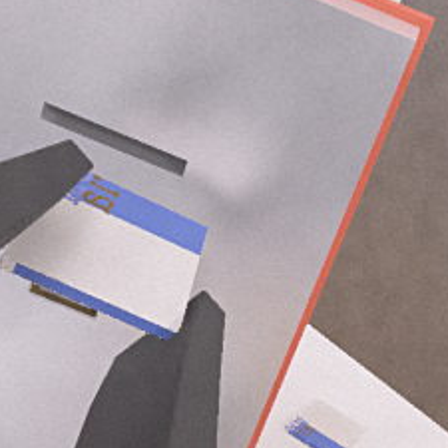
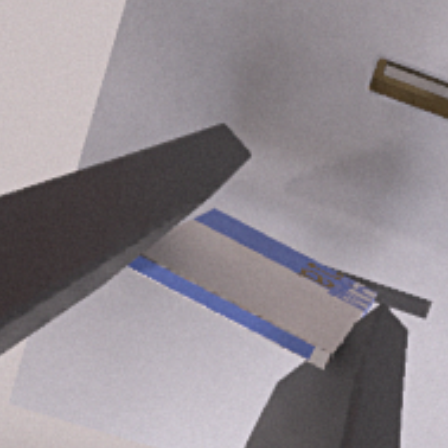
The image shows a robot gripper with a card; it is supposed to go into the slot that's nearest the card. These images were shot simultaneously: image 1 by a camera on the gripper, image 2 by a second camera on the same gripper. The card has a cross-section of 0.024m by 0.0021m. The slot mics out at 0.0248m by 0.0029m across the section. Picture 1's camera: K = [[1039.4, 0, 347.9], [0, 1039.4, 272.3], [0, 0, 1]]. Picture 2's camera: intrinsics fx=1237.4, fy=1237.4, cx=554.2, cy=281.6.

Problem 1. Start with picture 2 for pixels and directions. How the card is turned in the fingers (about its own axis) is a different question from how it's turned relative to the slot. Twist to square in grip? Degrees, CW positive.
+23°
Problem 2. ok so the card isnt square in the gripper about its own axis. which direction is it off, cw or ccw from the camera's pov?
ccw
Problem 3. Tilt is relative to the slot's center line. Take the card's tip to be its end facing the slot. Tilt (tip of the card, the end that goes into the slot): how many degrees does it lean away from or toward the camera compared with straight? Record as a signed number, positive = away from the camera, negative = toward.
4°
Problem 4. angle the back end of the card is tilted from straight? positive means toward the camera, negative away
+4°
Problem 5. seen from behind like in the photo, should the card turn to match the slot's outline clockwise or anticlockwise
anticlockwise
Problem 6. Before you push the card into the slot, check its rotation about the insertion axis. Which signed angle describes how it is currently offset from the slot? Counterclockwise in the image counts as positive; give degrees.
-7°
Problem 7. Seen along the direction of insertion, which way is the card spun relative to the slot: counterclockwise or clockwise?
It's spun clockwise.
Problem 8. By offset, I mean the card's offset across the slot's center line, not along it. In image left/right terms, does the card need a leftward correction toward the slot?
No
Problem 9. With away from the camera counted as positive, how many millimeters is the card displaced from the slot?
-5 mm
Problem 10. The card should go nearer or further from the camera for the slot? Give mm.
Further, 5 mm.
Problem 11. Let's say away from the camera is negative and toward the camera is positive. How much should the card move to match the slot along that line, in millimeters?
-5 mm
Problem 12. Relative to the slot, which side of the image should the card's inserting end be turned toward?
Left
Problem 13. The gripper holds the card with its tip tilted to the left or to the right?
The tip is tilted to the right.
